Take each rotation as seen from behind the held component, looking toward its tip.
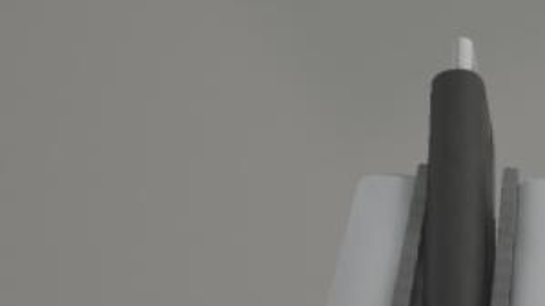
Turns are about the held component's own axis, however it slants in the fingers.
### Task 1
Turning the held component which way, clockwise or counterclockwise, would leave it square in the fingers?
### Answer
Clockwise
